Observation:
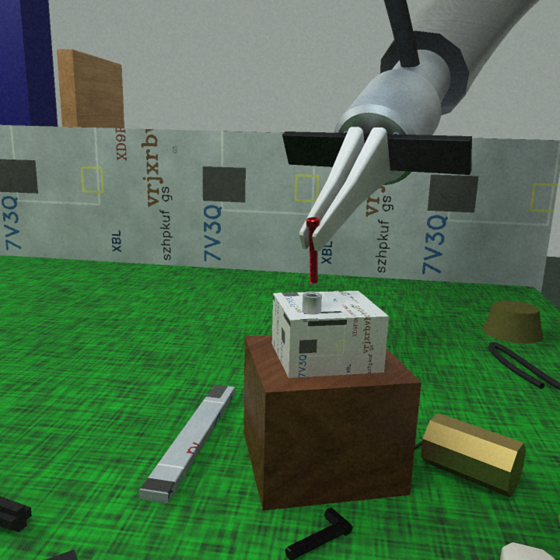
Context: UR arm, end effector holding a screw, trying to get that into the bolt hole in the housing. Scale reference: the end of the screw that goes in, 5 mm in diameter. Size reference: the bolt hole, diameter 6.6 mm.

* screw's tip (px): [313, 282]
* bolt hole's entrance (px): [312, 295]
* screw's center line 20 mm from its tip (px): [313, 249]
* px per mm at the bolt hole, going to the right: 1.7
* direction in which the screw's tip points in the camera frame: [0.03, 0.93, 0.37]
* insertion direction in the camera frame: [-0.03, 0.97, 0.26]
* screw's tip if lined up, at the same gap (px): [312, 282]
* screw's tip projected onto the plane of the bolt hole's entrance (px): [313, 294]
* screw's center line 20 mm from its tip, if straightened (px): [315, 248]

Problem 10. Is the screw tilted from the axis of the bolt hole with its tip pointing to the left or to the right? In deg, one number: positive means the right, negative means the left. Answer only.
3

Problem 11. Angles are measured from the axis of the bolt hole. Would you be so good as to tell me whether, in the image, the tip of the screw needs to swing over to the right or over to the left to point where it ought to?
It needs to swing 3° over to the left.

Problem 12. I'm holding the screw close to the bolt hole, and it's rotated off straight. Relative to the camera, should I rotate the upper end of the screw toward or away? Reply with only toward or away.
away
